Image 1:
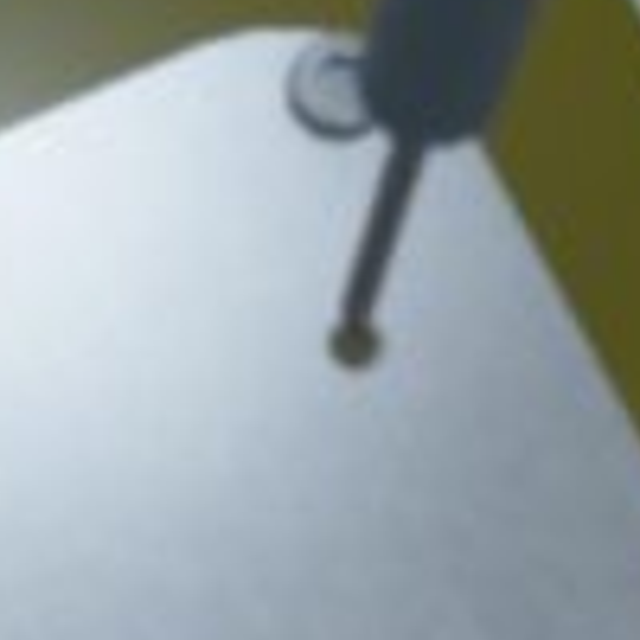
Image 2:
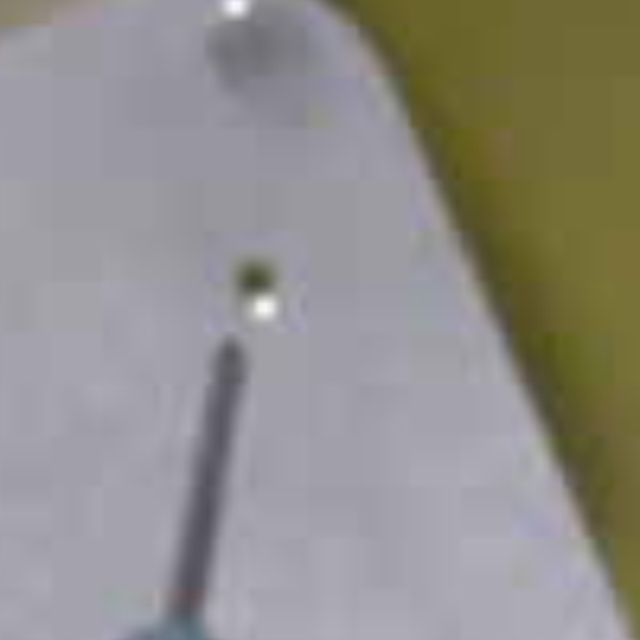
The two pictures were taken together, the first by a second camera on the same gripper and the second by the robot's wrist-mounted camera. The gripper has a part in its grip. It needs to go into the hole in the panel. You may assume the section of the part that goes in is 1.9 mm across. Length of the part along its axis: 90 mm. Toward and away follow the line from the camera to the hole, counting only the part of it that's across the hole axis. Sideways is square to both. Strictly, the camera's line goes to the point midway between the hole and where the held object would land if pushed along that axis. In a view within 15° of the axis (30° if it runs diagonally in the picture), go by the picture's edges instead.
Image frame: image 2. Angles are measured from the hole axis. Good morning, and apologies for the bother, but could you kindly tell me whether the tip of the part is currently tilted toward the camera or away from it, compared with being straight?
Toward
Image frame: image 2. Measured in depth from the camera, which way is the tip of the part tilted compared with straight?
Toward the camera
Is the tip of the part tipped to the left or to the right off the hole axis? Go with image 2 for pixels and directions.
Right
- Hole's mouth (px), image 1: [356, 344]
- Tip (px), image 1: [351, 326]
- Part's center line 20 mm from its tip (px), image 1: [394, 193]
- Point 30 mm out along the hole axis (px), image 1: [479, 123]
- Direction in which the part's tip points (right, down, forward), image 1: [0.10, 0.20, 0.97]
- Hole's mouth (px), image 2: [255, 287]
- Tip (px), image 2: [234, 335]
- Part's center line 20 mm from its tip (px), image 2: [200, 524]
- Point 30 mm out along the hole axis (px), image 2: [260, 558]
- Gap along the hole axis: 5 mm
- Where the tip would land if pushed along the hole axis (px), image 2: [234, 297]
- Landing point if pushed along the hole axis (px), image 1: [334, 356]
